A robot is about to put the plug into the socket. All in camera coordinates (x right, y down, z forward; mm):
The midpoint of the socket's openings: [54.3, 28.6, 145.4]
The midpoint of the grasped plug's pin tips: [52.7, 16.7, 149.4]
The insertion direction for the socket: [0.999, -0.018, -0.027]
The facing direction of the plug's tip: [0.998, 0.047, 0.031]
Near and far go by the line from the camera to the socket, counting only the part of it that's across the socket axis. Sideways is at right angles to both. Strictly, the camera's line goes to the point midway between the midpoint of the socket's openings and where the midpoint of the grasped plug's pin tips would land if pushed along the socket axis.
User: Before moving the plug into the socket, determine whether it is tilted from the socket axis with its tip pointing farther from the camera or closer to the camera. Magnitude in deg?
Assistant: Farther, 4 degrees
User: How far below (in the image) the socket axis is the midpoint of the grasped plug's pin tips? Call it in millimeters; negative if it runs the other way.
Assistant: -12.5
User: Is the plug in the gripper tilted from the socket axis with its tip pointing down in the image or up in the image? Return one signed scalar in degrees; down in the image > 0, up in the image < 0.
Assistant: +3
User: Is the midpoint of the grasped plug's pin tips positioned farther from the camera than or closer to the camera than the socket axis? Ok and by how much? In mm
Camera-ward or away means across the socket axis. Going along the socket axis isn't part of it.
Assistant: Farther, 2.1 mm
